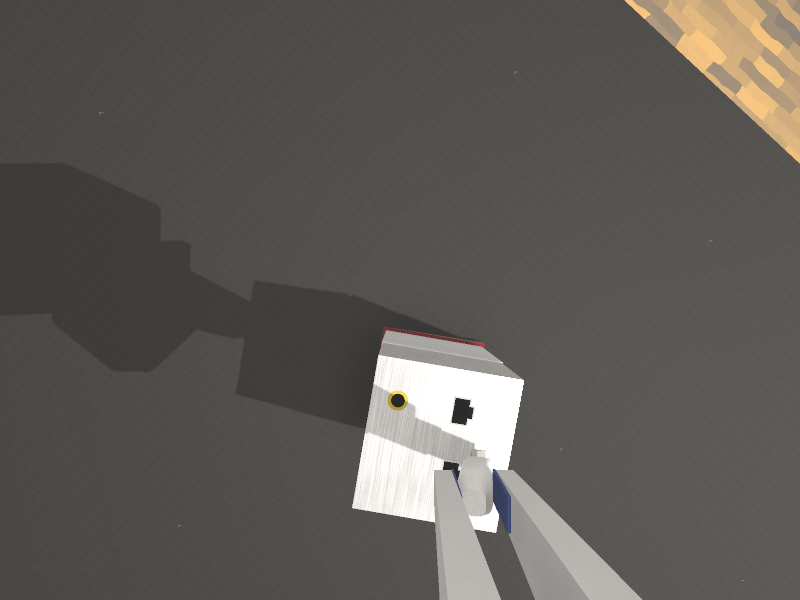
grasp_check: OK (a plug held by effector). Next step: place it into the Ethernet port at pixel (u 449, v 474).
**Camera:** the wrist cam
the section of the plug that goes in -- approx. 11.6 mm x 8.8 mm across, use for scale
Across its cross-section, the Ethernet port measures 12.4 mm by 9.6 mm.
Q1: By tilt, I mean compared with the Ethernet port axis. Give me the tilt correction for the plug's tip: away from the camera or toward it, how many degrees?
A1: Toward the camera, 12°

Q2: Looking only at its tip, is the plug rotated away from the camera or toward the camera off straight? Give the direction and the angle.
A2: Away from the camera, 12°

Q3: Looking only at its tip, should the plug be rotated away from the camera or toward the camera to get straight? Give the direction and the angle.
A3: Toward the camera, 12°

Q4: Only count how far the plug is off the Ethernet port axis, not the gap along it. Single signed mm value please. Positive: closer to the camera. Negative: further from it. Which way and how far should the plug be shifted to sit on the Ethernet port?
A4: -3

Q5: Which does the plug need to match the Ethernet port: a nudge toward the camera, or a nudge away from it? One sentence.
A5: It needs a nudge away from the camera.

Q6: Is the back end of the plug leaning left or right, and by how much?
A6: Left, 10°

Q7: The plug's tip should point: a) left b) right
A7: a

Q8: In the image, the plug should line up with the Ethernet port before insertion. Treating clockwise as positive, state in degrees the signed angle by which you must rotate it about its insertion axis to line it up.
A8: +10°

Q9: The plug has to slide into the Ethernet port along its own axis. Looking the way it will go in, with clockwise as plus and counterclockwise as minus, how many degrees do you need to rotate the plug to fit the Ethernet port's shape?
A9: +10°

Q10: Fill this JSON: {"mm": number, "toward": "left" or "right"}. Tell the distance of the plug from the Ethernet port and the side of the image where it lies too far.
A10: {"mm": 15, "toward": "right"}
